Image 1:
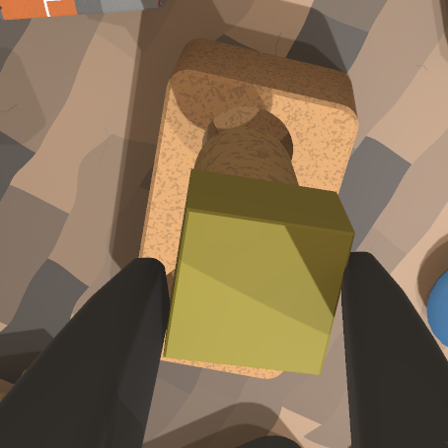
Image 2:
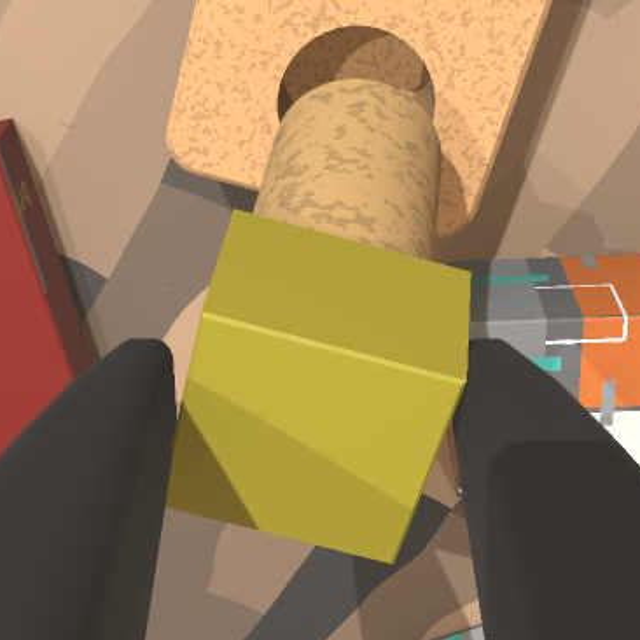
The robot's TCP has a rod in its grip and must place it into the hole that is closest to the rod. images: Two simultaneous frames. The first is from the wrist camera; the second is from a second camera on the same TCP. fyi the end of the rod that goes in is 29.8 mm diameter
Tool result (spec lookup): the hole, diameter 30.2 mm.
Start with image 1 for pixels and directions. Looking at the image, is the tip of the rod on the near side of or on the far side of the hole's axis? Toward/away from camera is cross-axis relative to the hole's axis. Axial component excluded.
Near side
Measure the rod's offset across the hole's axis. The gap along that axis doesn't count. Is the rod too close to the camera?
Yes.
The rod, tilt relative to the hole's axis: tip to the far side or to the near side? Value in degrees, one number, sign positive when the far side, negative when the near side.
10
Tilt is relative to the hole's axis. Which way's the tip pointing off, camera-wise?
Away from the camera.
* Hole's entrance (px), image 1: [247, 149]
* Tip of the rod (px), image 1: [243, 174]
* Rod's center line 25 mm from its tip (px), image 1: [246, 203]
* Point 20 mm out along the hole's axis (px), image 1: [243, 176]
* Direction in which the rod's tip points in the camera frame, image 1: [-0.12, -0.36, 0.93]
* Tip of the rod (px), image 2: [357, 158]
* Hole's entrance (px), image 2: [356, 105]
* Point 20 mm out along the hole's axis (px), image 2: [359, 139]
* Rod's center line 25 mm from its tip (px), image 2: [343, 231]
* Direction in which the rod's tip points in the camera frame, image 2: [0.11, -0.62, 0.77]
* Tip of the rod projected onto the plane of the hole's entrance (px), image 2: [353, 118]
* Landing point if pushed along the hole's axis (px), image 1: [248, 142]
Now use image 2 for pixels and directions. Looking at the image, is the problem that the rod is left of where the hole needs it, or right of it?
It's left of it.
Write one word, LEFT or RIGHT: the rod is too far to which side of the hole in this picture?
LEFT
